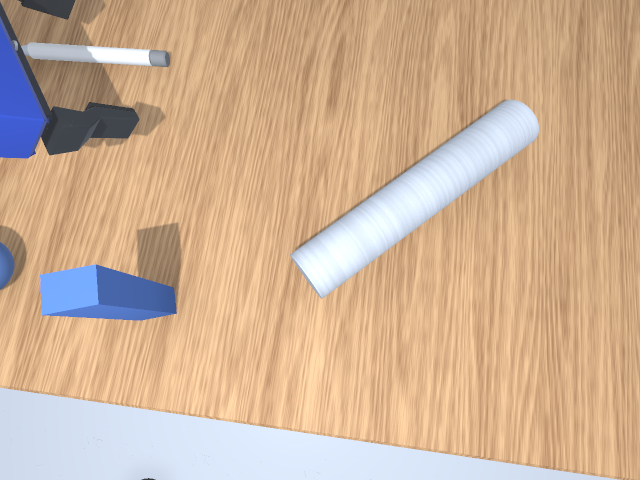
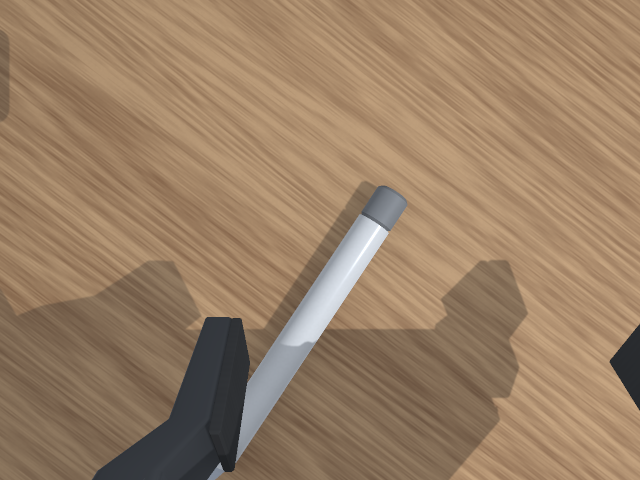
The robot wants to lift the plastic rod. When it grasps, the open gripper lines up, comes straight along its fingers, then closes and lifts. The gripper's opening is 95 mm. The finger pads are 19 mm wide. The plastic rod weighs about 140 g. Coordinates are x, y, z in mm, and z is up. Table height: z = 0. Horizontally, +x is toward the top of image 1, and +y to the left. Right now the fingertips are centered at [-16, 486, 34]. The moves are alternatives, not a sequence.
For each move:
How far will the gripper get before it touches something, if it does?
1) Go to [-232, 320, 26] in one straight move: About 73 mm
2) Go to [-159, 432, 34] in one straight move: About 73 mm
